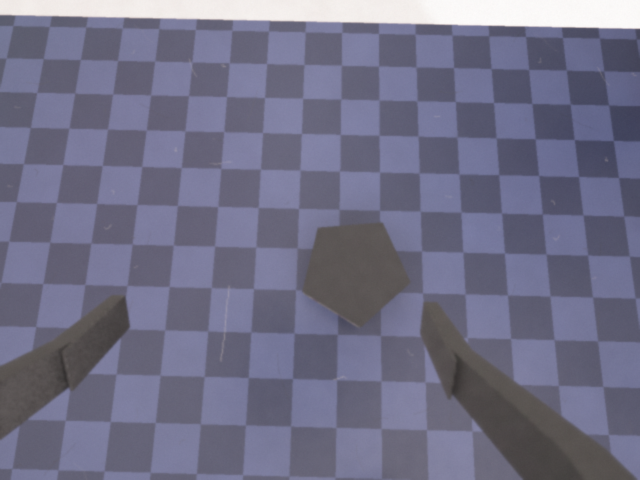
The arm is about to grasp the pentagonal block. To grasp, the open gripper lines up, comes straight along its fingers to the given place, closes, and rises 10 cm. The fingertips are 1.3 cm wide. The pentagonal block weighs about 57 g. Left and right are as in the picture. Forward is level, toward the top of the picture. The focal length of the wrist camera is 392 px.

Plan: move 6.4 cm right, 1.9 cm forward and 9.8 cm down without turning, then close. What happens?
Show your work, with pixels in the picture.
Open fingertips: (313, 284) and (484, 287)
Their height above the table: 1.7 cm
Way in: a finger hits the pentagonal block at (312, 298).
Answer: A finger hits the pentagonal block on the way in.
